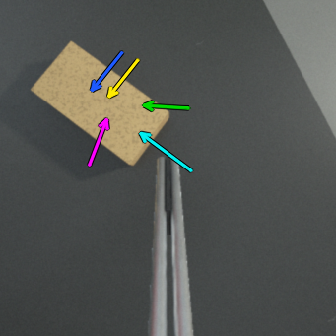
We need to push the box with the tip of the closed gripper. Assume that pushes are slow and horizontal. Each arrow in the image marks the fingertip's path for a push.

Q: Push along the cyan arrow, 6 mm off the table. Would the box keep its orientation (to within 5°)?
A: Yes.
